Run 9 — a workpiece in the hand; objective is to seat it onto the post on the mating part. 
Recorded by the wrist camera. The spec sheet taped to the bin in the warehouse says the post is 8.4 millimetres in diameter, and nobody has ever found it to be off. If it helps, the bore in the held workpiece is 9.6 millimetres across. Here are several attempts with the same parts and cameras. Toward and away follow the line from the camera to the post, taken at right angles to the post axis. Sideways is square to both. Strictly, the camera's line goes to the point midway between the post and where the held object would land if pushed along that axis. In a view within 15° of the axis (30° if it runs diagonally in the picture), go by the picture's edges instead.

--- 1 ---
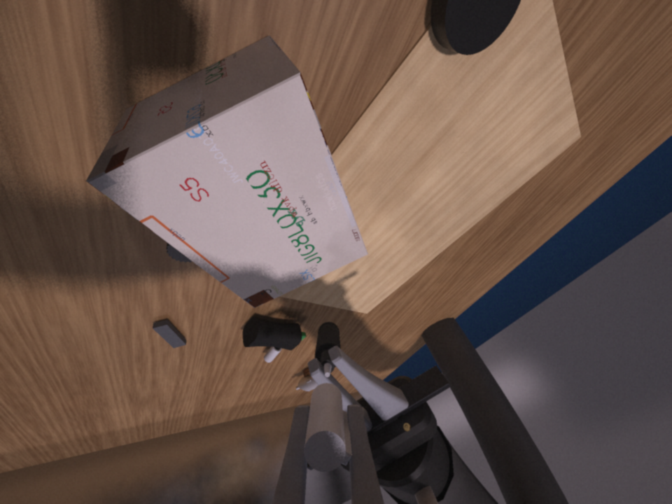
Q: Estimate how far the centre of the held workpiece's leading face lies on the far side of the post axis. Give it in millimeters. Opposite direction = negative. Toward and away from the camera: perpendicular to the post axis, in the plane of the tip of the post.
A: 0.0

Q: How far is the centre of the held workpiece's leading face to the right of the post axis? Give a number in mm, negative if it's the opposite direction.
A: 0.0

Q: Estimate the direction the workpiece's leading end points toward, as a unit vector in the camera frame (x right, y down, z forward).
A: [-0.02, -0.01, 1.00]

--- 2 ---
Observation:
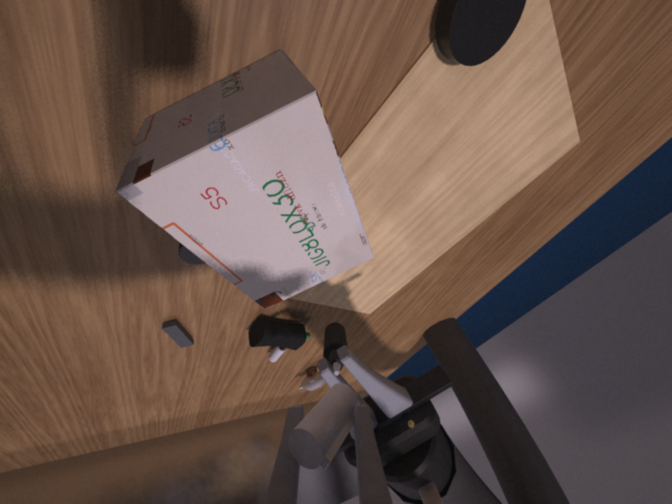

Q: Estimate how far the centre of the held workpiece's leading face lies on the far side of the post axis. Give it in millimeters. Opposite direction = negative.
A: -2.4

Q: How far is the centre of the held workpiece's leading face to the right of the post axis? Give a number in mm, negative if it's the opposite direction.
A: +2.7

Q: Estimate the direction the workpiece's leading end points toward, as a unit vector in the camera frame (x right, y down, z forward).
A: [0.45, -0.06, 0.89]

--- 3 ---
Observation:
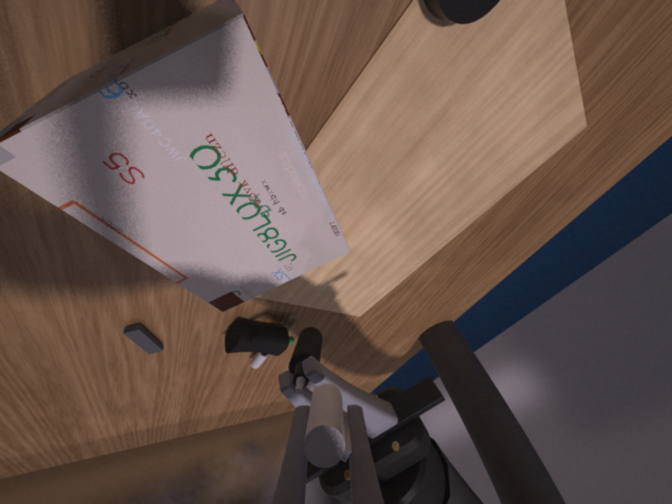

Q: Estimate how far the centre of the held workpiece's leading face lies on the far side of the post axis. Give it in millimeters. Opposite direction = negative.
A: +1.1

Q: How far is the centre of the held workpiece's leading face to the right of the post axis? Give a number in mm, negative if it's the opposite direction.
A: +12.8

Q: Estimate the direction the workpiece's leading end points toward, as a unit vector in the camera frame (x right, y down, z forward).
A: [-0.01, 0.05, 1.00]

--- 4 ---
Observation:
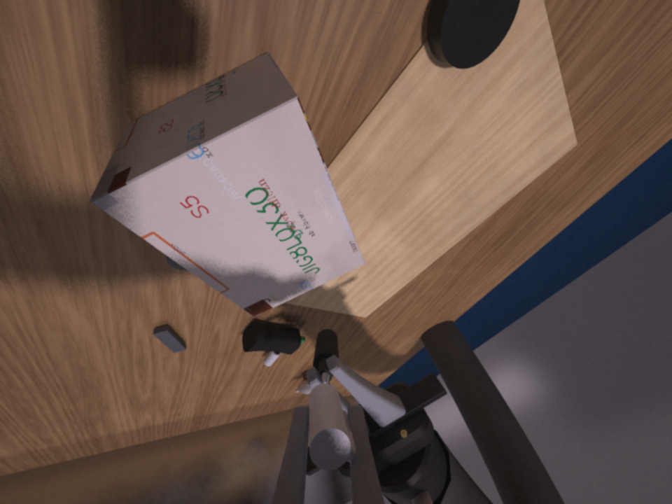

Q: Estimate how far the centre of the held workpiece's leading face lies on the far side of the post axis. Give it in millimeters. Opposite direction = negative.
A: -6.2

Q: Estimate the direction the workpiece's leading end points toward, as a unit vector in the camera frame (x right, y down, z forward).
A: [-0.11, 0.01, 0.99]

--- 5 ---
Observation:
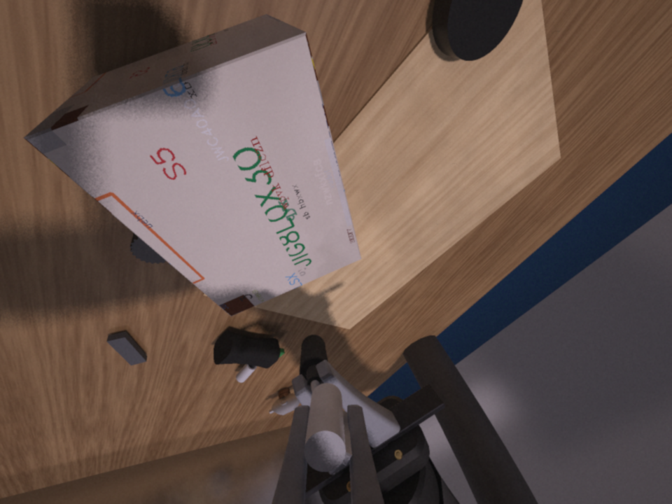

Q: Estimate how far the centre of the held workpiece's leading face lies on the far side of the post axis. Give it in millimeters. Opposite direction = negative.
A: +1.4

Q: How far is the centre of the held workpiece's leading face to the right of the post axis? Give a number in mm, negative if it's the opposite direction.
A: +4.7

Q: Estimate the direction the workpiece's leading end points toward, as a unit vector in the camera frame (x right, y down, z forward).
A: [-0.02, -0.01, 1.00]

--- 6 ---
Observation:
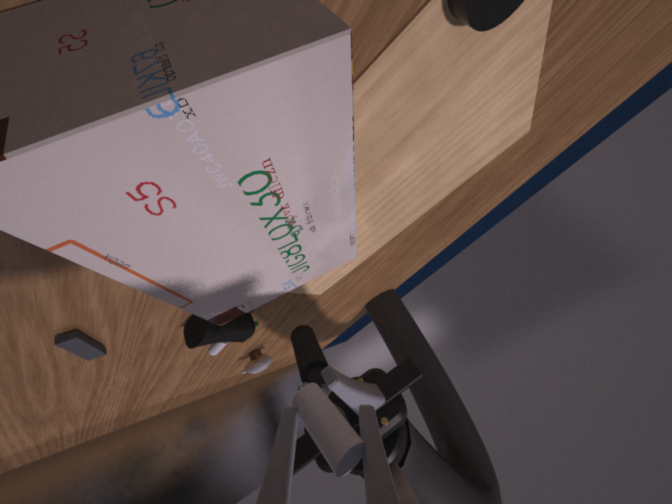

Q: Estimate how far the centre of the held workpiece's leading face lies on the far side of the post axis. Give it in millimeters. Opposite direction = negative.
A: -10.5

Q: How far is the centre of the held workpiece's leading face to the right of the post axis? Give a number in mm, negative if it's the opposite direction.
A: -7.4

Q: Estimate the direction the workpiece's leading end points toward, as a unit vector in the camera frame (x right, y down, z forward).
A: [-0.60, -0.32, 0.74]

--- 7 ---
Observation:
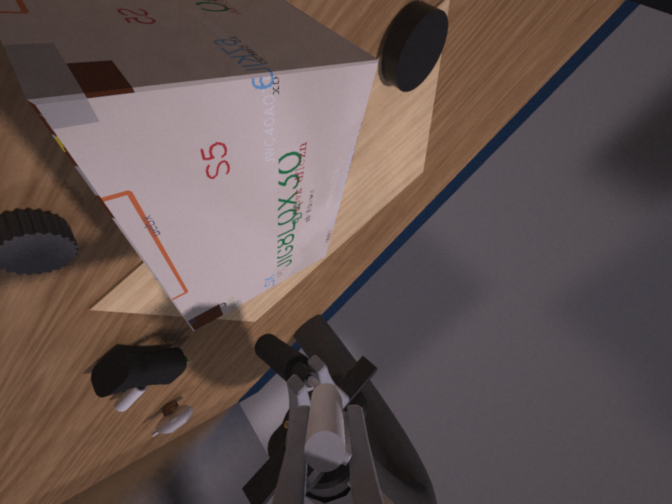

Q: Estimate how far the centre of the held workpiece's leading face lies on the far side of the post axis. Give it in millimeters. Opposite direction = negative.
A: -2.6

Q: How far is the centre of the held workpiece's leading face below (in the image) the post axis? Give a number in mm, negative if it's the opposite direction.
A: +1.9

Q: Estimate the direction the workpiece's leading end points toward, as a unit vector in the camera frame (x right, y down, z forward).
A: [-0.02, -0.01, 1.00]

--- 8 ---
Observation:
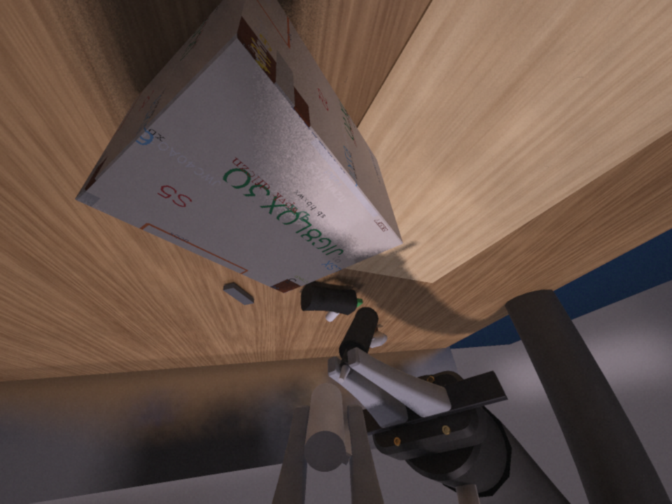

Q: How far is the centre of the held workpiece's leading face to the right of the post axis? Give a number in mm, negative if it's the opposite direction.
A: -2.9

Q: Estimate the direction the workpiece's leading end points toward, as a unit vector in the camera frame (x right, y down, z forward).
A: [-0.02, -0.01, 1.00]
